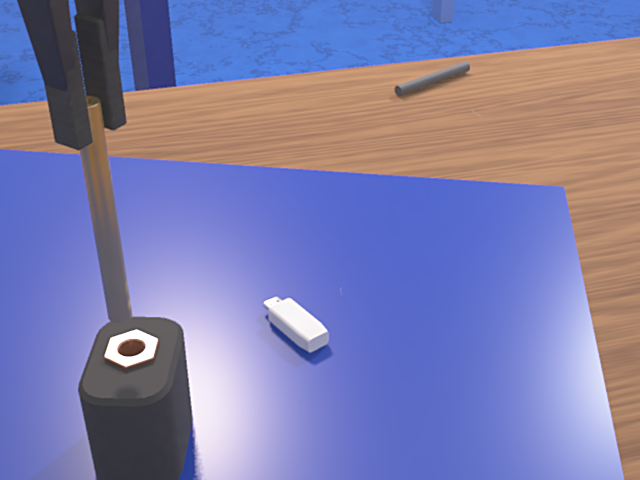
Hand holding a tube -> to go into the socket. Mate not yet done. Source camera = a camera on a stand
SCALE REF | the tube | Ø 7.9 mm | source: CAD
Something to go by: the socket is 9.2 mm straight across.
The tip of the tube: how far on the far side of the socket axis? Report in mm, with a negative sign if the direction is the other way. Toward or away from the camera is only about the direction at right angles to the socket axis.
-2
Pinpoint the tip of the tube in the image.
(120, 315)
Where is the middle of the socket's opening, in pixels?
(131, 347)
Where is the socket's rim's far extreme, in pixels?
(130, 339)
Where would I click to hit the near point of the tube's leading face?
(121, 322)
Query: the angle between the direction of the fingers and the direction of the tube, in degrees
0°
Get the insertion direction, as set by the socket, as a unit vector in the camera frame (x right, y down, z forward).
[0.00, 0.83, 0.56]
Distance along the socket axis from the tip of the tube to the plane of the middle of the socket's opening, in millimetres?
16 mm
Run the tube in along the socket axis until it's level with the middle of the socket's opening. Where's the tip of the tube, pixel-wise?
(126, 351)
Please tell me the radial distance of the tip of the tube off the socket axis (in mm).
3 mm
